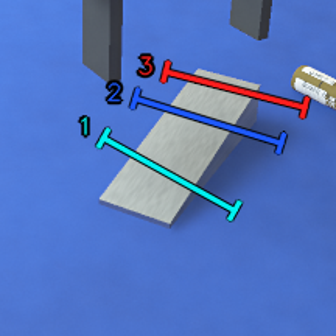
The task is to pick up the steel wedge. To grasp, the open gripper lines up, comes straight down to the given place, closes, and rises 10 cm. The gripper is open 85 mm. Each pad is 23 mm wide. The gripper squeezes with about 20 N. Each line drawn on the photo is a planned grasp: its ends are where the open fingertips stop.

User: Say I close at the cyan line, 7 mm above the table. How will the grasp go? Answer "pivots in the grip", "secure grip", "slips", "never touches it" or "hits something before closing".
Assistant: slips
